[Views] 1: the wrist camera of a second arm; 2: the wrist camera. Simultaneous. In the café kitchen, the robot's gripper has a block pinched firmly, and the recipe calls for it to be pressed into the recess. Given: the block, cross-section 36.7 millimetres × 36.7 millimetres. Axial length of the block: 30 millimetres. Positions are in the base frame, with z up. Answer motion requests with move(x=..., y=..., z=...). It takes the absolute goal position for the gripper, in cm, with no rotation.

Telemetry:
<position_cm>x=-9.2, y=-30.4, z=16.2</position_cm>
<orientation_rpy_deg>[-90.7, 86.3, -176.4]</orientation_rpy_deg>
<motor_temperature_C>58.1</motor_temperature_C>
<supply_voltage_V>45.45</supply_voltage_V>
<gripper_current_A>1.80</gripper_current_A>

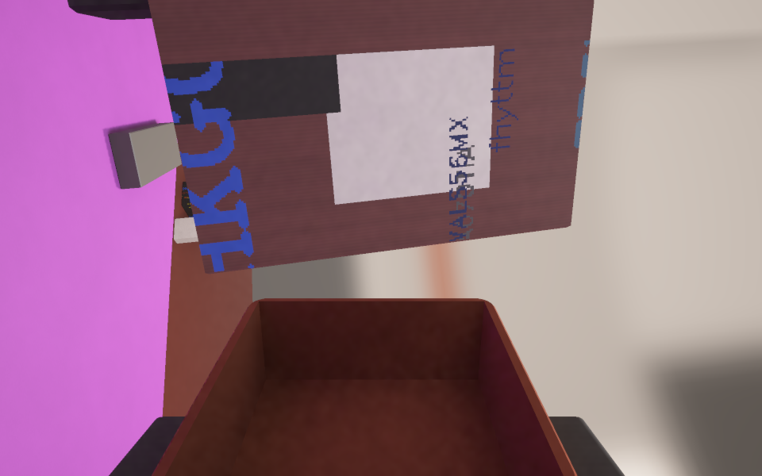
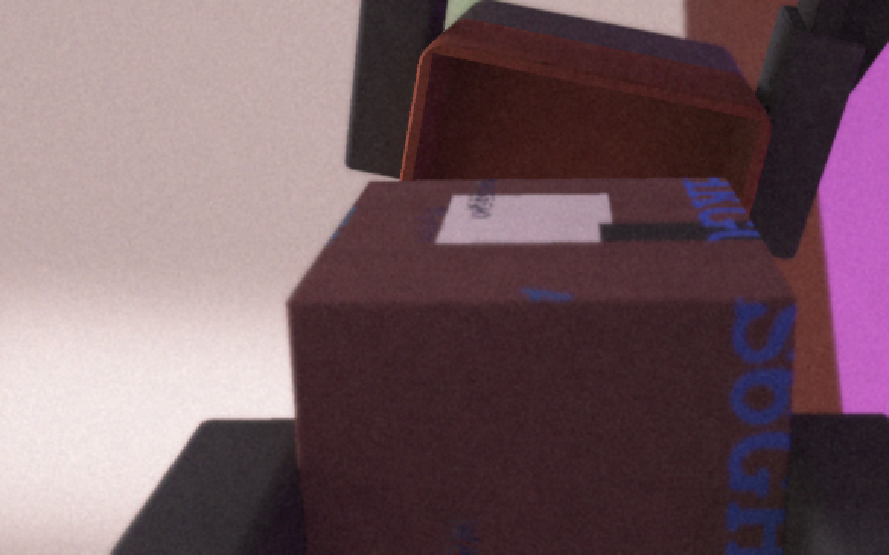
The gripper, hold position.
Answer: move(x=-9.2, y=-30.4, z=16.2)
